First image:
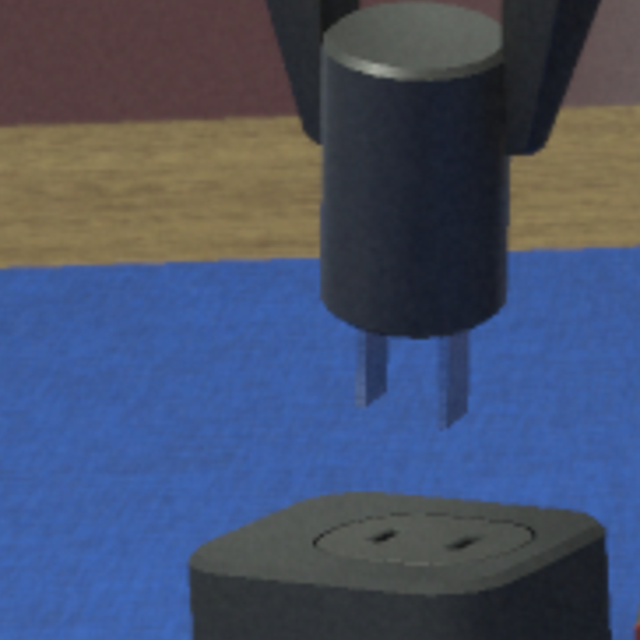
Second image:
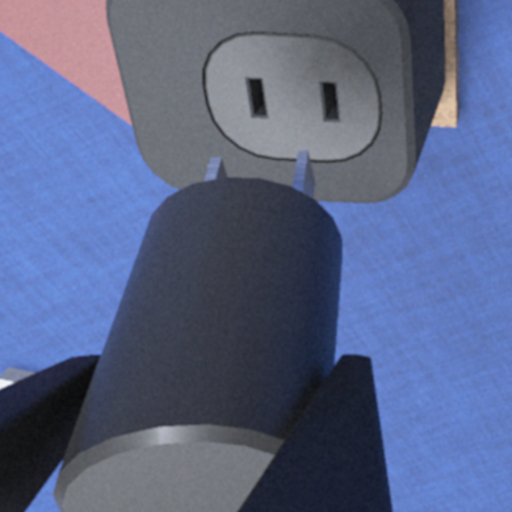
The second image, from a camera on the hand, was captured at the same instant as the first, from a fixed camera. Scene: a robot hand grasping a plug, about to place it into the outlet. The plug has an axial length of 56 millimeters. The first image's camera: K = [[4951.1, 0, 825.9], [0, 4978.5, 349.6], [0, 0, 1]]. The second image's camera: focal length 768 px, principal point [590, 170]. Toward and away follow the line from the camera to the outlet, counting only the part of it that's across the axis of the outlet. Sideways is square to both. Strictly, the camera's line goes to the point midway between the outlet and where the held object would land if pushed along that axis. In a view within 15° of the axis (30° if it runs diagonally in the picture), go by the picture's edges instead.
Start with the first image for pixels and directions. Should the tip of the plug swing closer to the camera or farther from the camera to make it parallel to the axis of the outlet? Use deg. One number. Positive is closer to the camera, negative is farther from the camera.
14
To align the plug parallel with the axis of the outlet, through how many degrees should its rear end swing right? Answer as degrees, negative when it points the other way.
-4
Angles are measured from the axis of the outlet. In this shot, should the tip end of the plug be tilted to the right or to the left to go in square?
It should be tilted to the right.
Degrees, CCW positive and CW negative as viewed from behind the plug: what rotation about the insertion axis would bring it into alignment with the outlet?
-3°
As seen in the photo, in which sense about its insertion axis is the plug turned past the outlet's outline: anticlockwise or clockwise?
anticlockwise
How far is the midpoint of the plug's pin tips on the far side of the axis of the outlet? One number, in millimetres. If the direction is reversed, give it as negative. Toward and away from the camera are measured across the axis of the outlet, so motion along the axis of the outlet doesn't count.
-3.3
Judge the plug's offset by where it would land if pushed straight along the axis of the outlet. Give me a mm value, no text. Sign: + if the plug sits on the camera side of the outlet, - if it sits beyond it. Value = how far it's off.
3.3
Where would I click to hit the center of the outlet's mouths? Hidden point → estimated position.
[424, 538]
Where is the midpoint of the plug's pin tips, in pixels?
[411, 411]
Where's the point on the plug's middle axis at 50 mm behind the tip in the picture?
[418, 74]
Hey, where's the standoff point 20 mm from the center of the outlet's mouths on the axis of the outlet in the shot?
[417, 398]
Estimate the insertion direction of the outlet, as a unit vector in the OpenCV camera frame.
[0.04, 0.98, 0.21]
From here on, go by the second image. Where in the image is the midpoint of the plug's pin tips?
[264, 168]
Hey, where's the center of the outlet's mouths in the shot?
[293, 100]
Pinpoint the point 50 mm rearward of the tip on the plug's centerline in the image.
[205, 456]
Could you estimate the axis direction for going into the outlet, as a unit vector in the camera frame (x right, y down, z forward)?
[-0.02, -0.49, 0.87]
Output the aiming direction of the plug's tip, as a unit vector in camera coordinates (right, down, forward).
[-0.19, -0.63, 0.76]
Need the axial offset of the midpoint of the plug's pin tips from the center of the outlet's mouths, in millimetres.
18.9 mm
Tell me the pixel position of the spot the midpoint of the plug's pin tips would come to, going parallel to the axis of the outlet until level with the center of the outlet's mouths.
[301, 117]
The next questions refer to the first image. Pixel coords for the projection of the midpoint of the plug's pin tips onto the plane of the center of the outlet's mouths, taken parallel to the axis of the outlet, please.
[419, 544]
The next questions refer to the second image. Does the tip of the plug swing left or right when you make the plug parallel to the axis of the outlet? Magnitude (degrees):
Right, 14 degrees
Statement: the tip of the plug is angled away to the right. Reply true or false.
false
